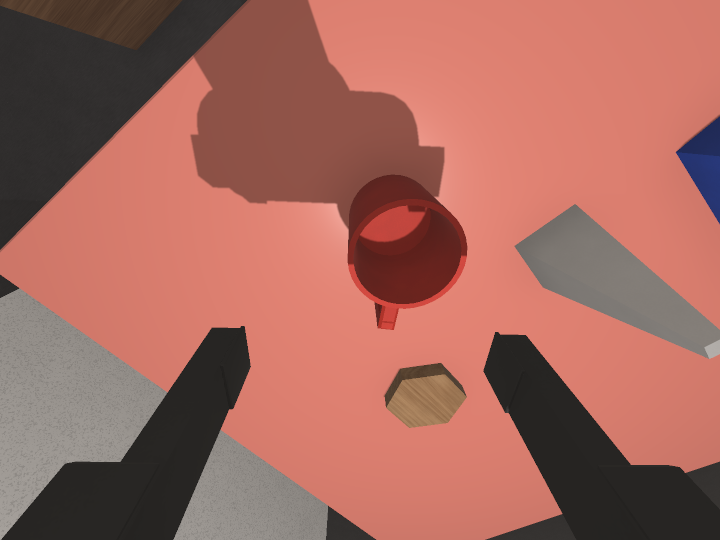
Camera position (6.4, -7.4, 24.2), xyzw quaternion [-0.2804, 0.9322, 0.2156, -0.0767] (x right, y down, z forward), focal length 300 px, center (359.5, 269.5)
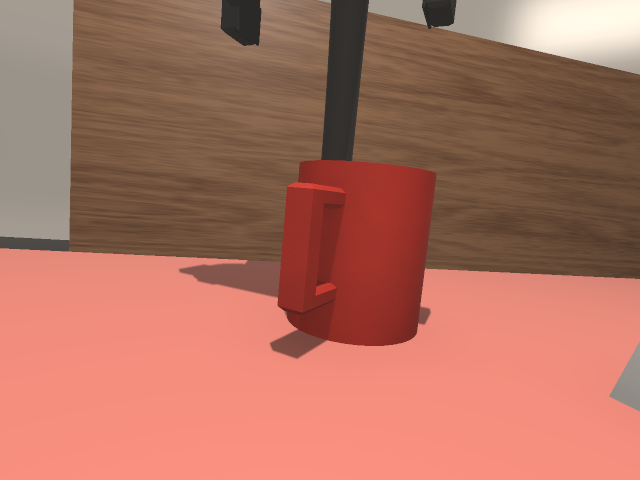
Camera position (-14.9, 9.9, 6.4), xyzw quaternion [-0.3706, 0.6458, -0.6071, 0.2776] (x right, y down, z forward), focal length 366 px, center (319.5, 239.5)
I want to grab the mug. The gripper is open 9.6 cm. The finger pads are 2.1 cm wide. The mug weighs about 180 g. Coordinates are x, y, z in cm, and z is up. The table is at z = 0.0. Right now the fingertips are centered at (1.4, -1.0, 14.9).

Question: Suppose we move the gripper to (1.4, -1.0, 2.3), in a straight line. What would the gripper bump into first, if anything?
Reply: The mug

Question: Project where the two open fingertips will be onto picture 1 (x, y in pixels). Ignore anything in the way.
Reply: (299, 236) and (423, 240)

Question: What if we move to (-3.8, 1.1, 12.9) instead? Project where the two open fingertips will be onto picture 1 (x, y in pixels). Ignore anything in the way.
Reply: (335, 389) and (514, 391)

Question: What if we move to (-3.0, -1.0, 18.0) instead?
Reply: (339, 461) and (612, 463)
